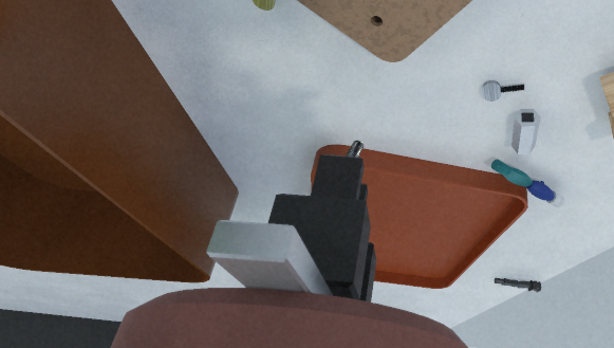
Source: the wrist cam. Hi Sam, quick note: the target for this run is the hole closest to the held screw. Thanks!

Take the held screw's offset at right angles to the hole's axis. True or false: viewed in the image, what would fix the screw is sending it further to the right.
False
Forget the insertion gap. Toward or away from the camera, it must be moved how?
Toward the camera
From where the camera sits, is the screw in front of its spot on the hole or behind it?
behind
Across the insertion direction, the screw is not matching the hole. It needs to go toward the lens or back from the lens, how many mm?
Toward the lens, 1.2 mm.
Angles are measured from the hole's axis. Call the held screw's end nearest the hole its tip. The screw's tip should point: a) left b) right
a
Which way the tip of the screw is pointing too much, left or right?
It points too much to the right.
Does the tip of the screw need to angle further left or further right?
Further left
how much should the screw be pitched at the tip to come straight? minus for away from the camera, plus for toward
+11°
